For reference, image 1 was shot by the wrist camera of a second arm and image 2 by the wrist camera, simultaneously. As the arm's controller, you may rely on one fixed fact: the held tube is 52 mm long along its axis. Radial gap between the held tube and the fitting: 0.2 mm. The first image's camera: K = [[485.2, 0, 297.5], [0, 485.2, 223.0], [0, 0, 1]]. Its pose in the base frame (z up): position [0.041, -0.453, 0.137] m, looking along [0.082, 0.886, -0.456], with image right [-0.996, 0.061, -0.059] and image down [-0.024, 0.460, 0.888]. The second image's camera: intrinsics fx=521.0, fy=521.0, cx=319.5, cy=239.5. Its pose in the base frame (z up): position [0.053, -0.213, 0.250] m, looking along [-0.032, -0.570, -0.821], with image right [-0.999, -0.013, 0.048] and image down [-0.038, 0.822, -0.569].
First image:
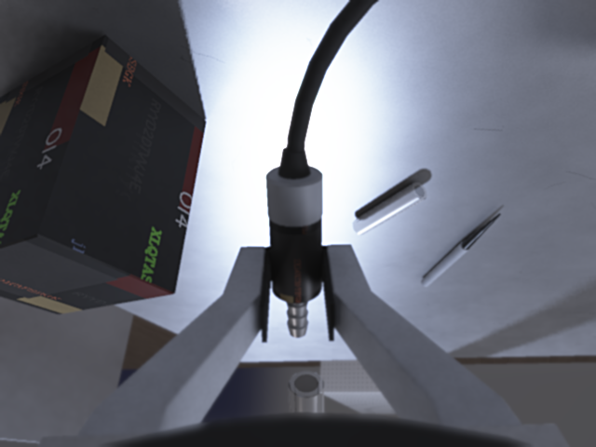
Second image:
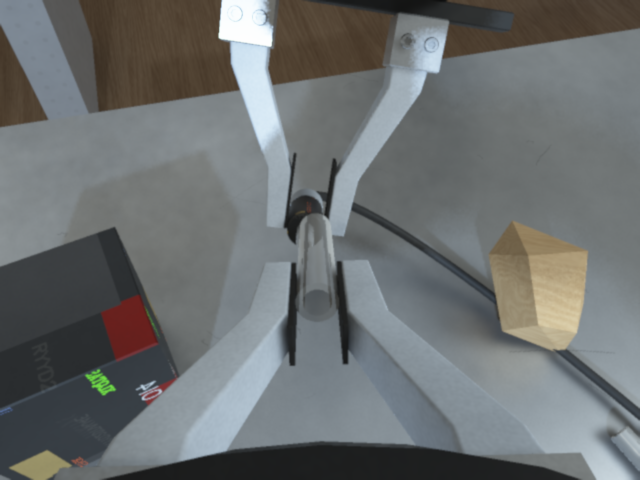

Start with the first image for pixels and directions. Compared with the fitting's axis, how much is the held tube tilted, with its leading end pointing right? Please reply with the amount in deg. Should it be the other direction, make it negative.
0

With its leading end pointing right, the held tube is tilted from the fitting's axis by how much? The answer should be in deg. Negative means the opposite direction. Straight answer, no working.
0

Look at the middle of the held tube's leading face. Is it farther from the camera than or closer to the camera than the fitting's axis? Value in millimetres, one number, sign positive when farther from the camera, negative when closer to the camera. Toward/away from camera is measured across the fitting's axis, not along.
-10.2

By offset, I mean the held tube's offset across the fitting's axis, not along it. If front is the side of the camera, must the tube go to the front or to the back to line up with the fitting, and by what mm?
To the back, 10.2 mm.

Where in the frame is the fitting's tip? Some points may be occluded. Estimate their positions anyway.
(297, 332)

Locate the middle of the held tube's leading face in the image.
(306, 383)

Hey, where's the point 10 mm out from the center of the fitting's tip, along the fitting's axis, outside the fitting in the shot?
(298, 358)

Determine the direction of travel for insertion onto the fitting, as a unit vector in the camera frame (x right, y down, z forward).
[-0.02, -0.88, -0.47]

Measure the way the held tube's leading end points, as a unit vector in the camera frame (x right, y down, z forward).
[-0.02, -0.88, -0.47]

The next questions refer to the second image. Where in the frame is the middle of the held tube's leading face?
(315, 227)

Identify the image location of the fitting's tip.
(304, 245)

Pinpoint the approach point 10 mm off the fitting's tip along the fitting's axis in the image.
(304, 256)

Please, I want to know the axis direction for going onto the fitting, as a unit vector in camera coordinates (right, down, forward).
[-0.02, -0.35, 0.94]

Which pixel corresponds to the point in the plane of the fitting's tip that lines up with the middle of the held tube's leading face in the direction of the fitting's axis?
(315, 218)

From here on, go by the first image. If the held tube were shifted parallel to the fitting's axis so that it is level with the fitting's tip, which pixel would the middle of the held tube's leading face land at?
(306, 357)

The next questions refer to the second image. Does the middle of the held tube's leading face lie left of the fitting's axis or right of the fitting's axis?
Right

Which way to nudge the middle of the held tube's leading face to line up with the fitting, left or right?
Left
